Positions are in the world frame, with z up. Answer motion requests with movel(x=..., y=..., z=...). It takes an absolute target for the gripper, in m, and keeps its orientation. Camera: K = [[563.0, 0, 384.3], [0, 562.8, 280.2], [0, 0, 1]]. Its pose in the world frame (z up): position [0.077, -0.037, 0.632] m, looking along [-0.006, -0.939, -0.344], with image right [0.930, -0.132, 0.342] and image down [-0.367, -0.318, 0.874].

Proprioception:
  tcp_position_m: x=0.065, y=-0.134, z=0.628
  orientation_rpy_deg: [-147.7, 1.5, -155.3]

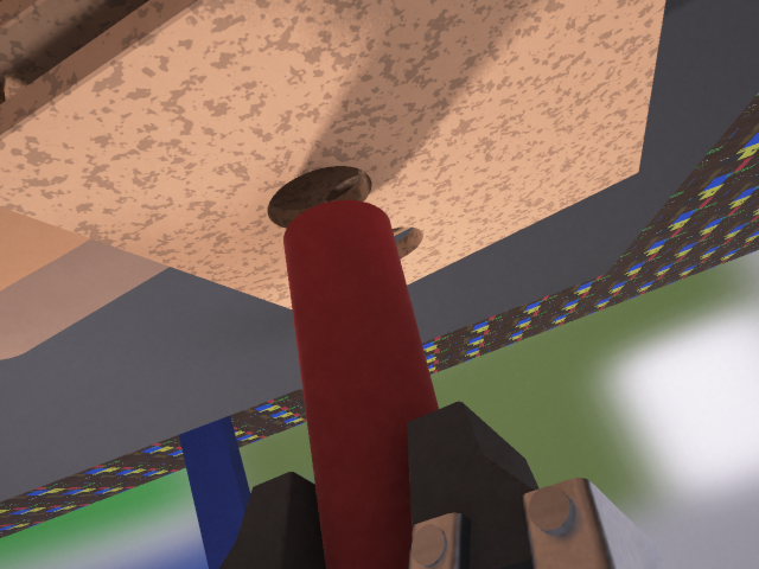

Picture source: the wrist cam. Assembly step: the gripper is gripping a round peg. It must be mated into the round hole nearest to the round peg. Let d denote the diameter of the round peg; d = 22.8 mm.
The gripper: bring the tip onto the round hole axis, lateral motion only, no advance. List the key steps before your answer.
Now at x=0.065, y=-0.134, z=0.628
Move by x=-0.001, y=0.001, z=0.000
x: 0.065 - 0.001 = 0.064
y: -0.134 + 0.001 = -0.133
z: 0.628 + 0.000 = 0.628
So: movel(x=0.064, y=-0.133, z=0.628)
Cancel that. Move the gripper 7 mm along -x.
movel(x=0.058, y=-0.134, z=0.628)
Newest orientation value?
[-147.7, 1.5, -155.3]
